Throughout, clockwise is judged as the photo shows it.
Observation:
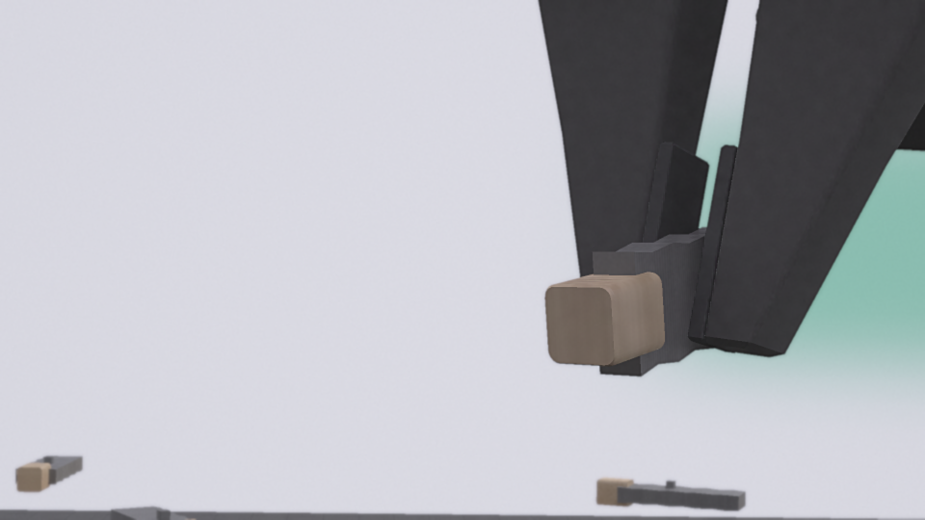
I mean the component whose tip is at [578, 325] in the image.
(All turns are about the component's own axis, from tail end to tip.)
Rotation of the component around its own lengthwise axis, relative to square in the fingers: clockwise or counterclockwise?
Counterclockwise

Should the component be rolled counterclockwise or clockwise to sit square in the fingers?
Clockwise
